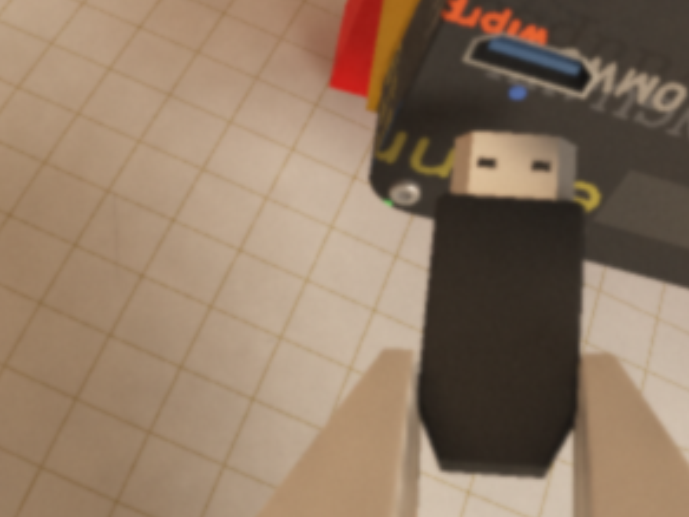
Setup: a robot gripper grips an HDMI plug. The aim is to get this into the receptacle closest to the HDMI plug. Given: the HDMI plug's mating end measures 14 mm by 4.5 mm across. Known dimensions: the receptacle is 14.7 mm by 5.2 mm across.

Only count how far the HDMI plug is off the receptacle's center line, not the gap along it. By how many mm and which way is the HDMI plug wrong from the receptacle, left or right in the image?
1.7 mm left
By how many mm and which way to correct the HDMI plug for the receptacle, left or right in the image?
1.7 mm right
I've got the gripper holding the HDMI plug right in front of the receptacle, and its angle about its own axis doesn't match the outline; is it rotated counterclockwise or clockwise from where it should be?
It's rotated 20° counterclockwise from where it should be.
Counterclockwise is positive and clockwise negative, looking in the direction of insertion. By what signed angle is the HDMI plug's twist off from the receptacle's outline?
+20°
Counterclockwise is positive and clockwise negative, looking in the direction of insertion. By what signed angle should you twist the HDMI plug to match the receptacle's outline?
-20°
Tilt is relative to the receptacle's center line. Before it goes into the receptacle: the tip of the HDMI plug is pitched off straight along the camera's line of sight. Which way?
Toward the lens
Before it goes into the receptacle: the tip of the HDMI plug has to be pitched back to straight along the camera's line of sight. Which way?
Away from the lens
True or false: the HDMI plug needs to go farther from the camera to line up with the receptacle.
False
